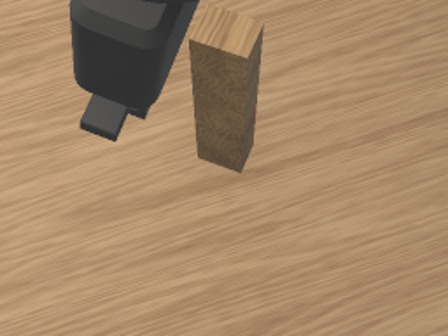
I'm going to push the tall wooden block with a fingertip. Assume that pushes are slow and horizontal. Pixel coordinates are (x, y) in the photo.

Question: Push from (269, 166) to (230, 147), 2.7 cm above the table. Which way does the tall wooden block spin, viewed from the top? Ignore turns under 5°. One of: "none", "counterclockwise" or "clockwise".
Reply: clockwise
